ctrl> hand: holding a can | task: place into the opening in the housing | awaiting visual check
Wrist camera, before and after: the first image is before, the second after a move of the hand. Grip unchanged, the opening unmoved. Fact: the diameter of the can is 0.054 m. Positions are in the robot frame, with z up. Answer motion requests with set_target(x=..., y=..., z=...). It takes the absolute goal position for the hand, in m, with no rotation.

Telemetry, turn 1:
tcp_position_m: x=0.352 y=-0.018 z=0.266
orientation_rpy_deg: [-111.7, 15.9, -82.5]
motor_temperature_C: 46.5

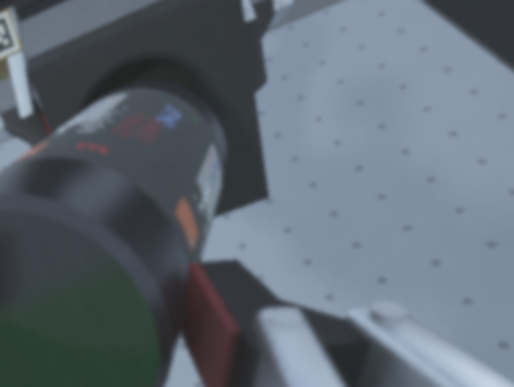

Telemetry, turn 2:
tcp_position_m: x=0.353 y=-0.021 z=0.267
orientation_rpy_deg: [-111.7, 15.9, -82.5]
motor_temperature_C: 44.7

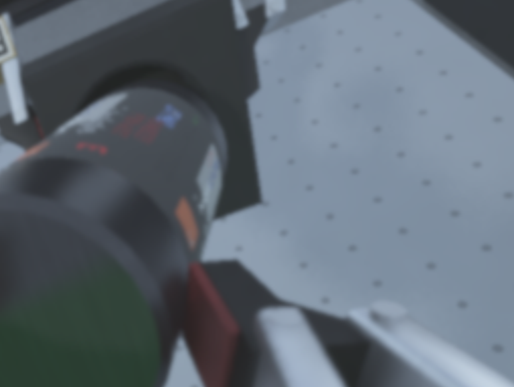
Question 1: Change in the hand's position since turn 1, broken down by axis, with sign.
x=0.001 y=-0.003 z=0.001

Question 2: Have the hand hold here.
set_target(x=0.353, y=-0.021, z=0.267)
